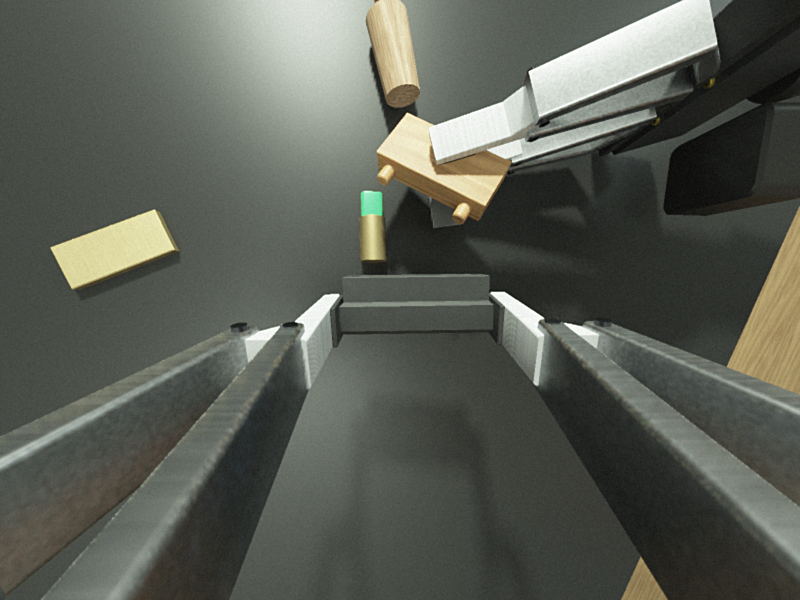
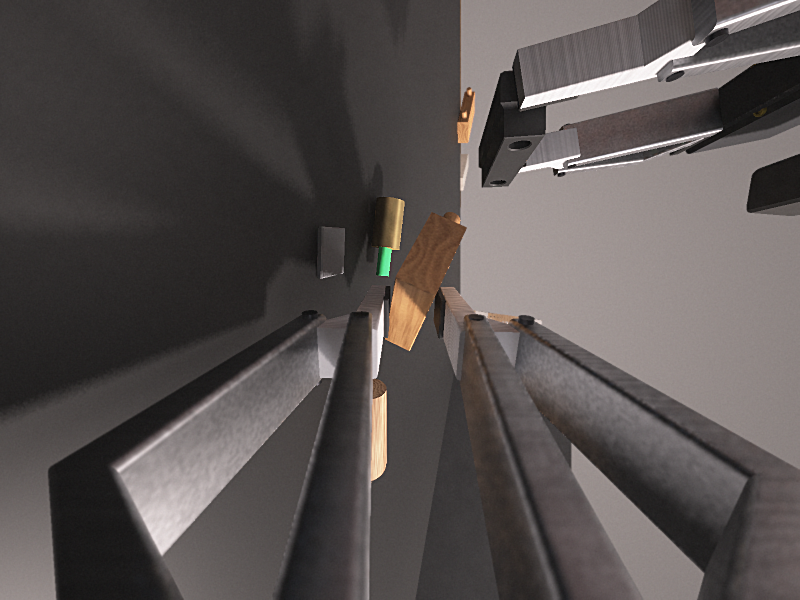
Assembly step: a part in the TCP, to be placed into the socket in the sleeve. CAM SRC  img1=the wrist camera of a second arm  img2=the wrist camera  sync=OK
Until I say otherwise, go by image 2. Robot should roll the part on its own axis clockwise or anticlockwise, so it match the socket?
anticlockwise

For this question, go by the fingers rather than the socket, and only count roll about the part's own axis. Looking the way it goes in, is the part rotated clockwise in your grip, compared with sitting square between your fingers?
Yes

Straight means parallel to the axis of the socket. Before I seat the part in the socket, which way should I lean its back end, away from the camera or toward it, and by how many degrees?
Away from the camera, by 36.5 degrees.

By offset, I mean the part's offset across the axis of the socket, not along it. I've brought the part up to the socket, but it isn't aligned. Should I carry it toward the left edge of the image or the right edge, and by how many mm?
The right edge, 31 mm

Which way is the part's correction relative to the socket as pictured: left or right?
Right

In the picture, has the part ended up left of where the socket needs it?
Yes

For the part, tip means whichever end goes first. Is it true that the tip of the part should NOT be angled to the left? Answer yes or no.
no

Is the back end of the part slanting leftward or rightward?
It slants leftward.

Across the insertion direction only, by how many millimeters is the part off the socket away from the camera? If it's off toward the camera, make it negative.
-7 mm

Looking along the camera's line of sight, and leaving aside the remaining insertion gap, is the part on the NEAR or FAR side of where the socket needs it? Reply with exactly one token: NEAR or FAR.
NEAR
